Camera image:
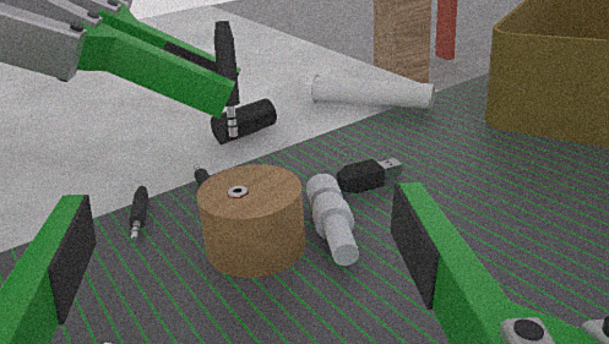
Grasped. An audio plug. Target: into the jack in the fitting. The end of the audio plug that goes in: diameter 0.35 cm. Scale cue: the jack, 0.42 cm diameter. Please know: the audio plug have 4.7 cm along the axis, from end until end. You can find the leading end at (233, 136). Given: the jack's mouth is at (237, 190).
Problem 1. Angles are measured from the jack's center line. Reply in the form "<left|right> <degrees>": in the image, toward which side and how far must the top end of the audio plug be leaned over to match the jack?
left 2
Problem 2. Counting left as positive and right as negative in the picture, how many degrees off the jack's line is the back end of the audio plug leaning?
-2°
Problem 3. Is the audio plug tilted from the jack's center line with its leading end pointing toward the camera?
Yes
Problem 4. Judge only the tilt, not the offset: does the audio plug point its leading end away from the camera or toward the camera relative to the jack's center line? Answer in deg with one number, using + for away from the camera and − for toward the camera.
-5
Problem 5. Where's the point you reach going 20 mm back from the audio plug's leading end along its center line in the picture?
(228, 89)
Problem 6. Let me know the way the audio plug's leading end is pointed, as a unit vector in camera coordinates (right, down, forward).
[0.08, 0.93, 0.36]
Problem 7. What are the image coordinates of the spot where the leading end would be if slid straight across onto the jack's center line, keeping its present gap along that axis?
(230, 136)
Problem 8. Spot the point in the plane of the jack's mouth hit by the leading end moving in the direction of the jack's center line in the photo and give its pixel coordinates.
(240, 190)
